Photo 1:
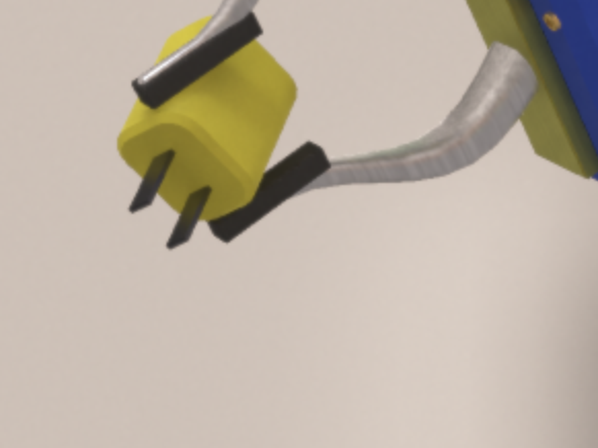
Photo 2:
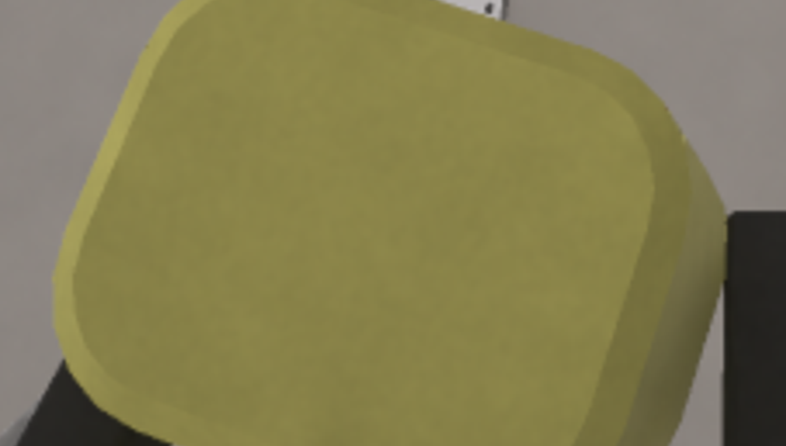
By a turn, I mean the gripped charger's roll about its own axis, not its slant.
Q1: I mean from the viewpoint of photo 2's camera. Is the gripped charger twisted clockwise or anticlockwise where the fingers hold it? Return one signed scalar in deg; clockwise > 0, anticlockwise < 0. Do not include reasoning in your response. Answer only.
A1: 17
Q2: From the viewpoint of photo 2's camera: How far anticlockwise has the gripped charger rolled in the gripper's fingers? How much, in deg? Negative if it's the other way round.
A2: -17
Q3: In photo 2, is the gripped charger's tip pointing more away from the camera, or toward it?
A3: Away
